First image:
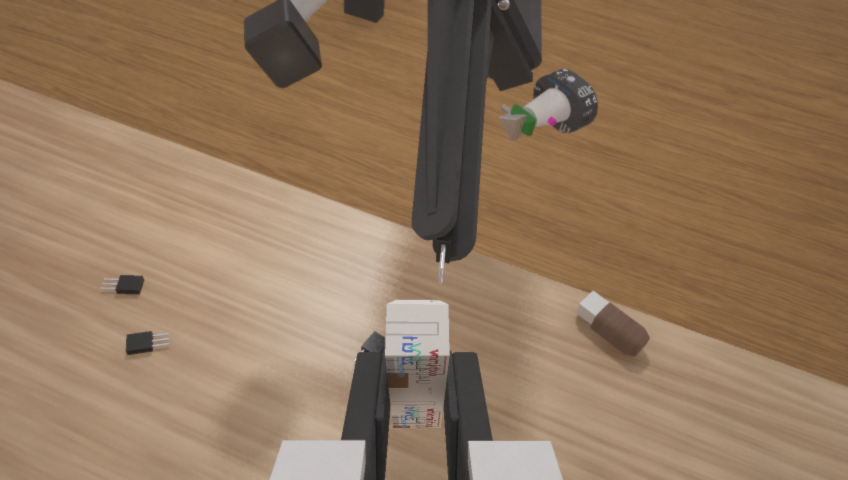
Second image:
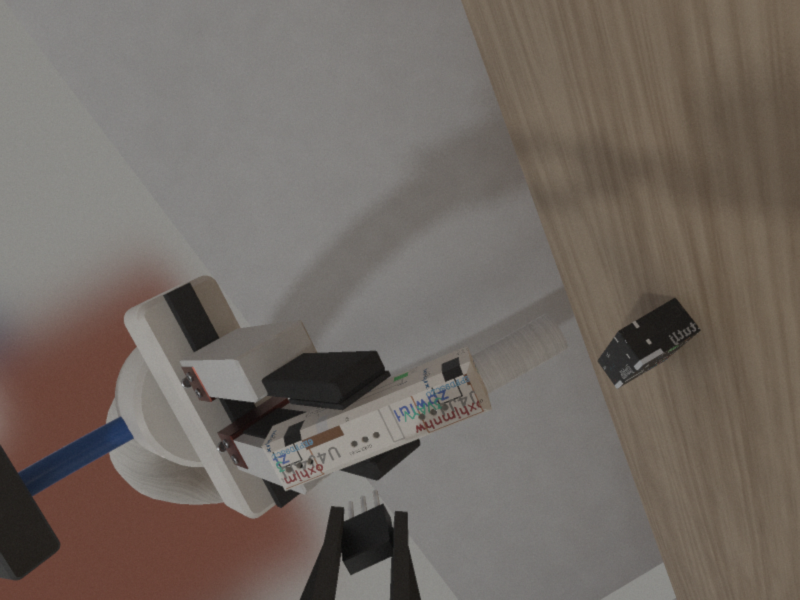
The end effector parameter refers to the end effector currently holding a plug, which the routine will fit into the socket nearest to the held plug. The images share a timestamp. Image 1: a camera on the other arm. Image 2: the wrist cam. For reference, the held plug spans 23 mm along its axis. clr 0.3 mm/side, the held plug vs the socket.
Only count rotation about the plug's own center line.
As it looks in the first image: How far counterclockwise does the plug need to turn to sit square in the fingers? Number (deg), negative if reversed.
28
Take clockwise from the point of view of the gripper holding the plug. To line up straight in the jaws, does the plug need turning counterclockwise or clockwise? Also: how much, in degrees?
28° clockwise
